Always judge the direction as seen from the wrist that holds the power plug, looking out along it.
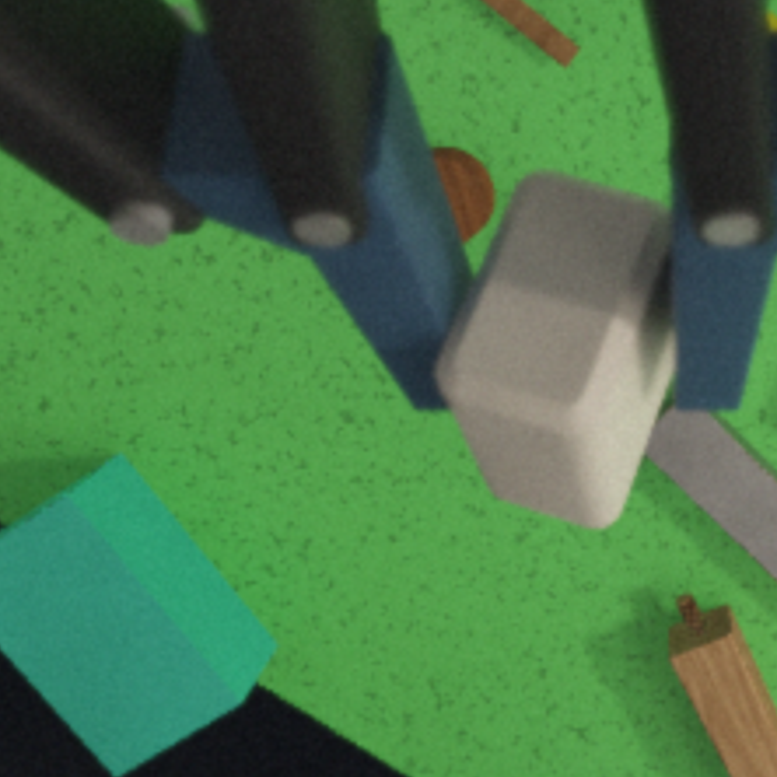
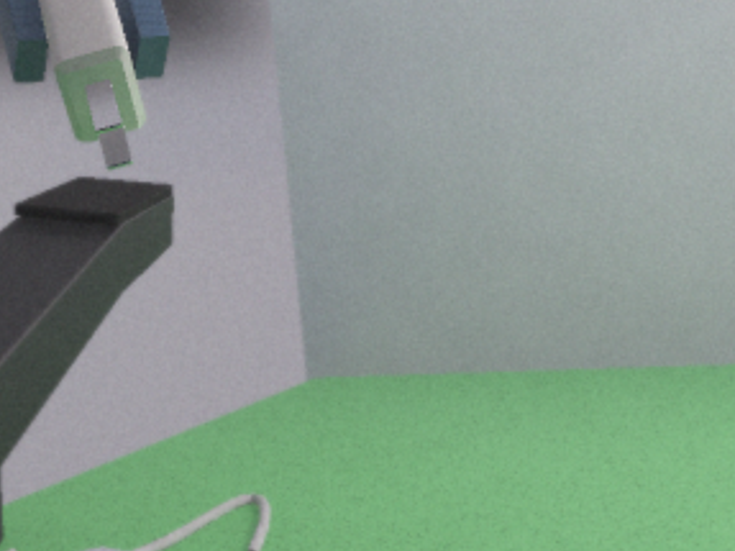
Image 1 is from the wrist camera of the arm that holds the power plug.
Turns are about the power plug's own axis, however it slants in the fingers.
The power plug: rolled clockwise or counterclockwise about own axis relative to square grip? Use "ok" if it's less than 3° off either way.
clockwise
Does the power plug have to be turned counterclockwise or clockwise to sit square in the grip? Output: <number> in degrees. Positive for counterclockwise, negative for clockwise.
+18
